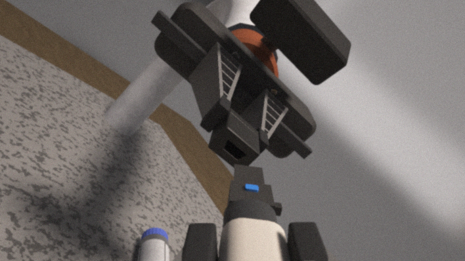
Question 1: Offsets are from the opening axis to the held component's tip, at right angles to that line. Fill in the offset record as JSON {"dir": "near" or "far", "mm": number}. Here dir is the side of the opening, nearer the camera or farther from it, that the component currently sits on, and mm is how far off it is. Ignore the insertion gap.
{"dir": "near", "mm": 1.1}
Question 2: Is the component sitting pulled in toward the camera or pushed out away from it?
Pulled in toward the camera, 1.1 mm.
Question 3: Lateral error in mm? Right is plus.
5.6 mm
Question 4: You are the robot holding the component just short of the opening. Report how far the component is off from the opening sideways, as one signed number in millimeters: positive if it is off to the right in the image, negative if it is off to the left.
+5.6 mm
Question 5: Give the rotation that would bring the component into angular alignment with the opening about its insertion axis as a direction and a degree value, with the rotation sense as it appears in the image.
clockwise 34 deg
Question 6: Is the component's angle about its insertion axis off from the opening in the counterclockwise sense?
Yes.
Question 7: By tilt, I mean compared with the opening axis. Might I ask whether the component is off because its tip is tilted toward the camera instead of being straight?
No
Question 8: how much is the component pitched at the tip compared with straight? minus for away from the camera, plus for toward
-4°
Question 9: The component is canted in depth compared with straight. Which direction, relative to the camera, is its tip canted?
Away from the camera
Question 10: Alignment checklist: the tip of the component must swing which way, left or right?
right
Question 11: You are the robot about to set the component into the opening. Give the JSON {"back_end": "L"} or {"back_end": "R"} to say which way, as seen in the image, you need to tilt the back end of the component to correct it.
{"back_end": "L"}
